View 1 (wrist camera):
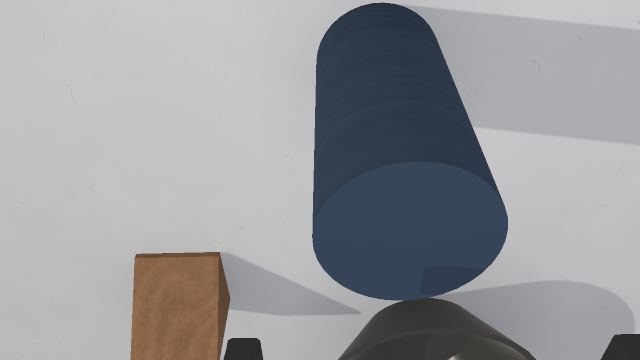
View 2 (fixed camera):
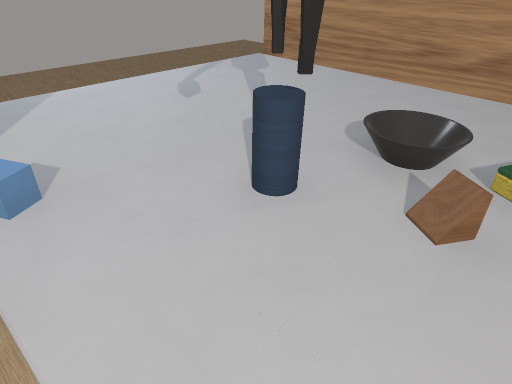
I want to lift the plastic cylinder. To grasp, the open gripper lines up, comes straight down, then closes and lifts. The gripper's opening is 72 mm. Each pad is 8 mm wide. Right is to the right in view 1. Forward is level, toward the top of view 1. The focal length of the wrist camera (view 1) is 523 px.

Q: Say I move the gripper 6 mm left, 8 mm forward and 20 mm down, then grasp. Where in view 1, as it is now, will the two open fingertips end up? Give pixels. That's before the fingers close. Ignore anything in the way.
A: (244, 255) and (554, 251)

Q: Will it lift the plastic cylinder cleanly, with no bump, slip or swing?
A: No.

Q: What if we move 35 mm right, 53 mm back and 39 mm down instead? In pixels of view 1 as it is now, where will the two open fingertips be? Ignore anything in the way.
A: (389, 340) and (608, 338)

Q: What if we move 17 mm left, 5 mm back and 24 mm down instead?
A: (206, 277) and (491, 274)
